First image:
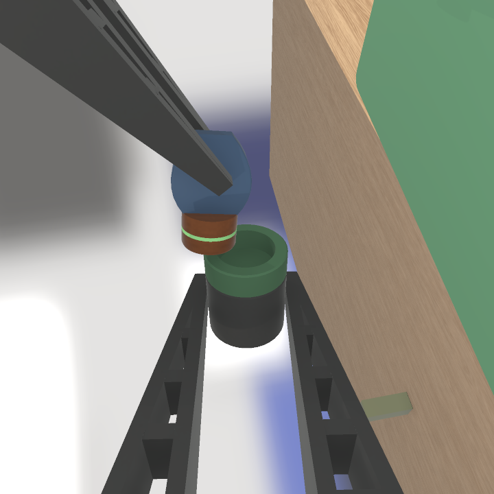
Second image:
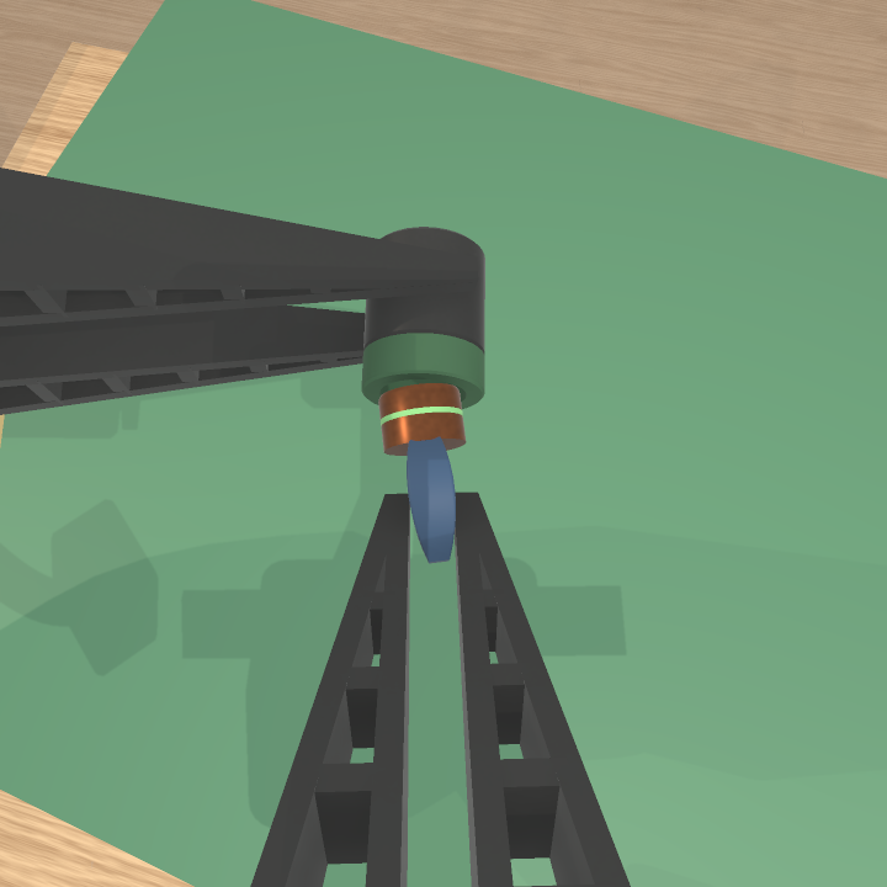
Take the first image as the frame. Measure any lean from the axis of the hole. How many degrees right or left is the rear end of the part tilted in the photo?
6° right.
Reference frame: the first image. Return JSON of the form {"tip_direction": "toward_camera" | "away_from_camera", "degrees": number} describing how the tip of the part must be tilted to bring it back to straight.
{"tip_direction": "away_from_camera", "degrees": 8}
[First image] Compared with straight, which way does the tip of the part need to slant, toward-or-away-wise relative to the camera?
Away from the camera
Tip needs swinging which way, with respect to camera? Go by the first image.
Away from the camera.
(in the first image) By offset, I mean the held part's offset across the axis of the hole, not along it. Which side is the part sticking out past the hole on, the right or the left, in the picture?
left
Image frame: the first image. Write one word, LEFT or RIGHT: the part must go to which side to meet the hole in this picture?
RIGHT
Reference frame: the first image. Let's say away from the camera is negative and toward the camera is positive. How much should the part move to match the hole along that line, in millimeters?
-0.8 mm
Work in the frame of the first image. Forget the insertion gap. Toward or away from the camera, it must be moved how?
Away from the camera
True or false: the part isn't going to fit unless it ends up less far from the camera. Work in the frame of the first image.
False
